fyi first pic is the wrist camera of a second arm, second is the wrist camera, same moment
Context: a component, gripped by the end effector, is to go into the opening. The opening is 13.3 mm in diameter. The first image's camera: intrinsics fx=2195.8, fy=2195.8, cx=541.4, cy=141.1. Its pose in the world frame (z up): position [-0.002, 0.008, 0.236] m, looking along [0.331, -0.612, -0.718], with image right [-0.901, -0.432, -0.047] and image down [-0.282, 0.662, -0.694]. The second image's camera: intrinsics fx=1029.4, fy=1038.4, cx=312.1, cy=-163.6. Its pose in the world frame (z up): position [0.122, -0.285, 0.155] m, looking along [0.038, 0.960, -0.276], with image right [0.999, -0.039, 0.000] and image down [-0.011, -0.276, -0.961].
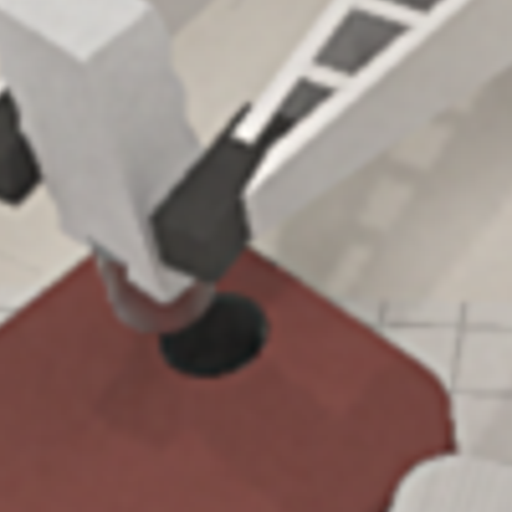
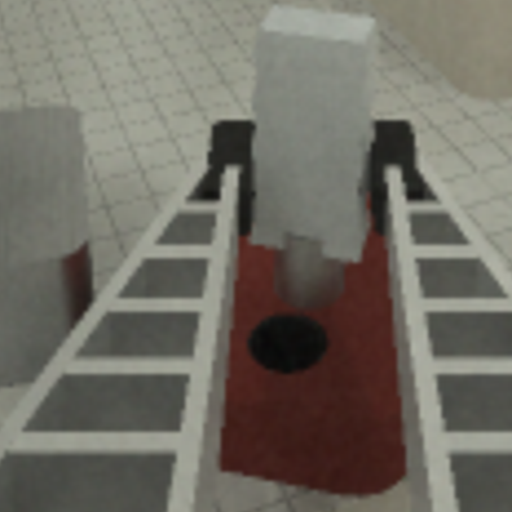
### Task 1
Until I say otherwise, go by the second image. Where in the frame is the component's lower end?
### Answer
x=308, y=286
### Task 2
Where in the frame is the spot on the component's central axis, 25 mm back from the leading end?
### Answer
x=312, y=162
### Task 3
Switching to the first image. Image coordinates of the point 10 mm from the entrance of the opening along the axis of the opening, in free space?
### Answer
x=201, y=284
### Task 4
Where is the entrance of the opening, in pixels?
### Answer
x=213, y=334
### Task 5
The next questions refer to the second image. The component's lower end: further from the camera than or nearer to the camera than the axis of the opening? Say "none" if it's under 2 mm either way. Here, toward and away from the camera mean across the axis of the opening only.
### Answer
Further
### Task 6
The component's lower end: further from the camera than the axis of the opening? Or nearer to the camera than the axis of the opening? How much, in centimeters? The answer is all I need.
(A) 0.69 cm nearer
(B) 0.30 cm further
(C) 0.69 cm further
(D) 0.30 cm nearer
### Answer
B
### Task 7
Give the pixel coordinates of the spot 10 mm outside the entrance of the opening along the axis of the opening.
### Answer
x=287, y=295
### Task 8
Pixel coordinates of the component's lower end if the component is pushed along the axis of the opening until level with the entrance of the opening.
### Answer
x=308, y=329
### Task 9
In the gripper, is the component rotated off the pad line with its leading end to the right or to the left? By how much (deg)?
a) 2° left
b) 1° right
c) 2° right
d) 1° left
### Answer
a
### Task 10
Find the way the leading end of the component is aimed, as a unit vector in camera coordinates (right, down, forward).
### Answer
[-0.03, 0.97, 0.24]
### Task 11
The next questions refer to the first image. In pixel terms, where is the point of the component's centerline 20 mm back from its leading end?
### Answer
x=128, y=189
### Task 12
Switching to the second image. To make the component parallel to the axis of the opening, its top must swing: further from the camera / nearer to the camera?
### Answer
Nearer
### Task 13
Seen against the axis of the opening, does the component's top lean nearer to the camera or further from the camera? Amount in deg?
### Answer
2° further
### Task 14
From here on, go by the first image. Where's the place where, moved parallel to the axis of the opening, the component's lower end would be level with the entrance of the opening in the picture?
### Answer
x=176, y=341
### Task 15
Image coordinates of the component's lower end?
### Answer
x=164, y=294
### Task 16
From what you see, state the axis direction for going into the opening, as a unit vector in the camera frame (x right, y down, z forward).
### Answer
[0.05, 0.69, 0.72]
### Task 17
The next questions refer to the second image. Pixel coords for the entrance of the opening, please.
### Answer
x=287, y=341
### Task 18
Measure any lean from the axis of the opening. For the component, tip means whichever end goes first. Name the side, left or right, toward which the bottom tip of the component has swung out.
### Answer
left
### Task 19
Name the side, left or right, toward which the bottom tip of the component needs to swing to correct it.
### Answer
right
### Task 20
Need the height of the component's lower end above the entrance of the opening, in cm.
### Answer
0.93
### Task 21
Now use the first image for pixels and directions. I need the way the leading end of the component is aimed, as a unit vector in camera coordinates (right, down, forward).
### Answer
[0.09, 0.68, 0.73]
